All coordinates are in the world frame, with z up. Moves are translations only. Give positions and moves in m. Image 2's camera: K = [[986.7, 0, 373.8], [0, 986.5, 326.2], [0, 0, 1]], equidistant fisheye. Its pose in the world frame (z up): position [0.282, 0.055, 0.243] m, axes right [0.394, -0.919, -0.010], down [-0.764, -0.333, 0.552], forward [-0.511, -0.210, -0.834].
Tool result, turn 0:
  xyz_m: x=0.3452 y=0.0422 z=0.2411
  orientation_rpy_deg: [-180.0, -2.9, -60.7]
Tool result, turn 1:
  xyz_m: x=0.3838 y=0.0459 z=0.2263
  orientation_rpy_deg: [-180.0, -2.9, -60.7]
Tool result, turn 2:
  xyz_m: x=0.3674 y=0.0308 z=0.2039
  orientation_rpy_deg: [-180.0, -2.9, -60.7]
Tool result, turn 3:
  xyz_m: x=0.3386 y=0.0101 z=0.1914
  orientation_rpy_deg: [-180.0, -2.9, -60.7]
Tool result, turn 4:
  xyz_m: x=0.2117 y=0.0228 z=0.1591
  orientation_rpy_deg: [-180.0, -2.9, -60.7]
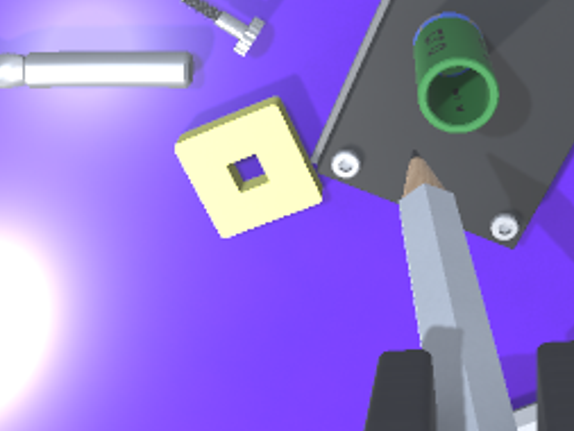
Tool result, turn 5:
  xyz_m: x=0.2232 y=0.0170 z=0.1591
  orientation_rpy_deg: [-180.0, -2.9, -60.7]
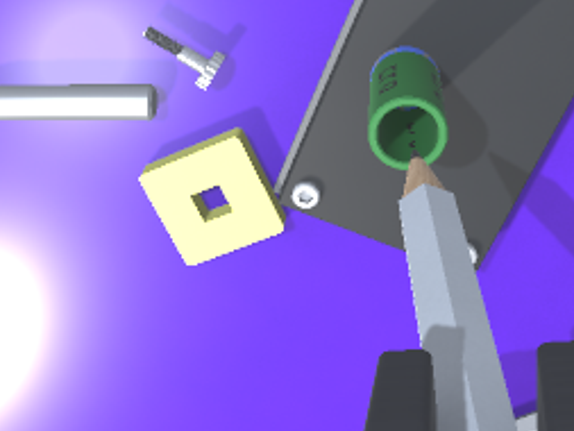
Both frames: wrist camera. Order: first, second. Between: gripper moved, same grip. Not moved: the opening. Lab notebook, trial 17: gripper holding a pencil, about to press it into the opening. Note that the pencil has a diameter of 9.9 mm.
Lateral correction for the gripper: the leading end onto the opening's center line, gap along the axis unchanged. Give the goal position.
x=0.2178 y=0.0153 z=0.1591
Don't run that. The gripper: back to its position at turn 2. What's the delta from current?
x=0.1442 y=0.0138 z=0.0448
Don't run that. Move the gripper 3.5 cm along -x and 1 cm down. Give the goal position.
x=0.1882 y=0.0170 z=0.1491
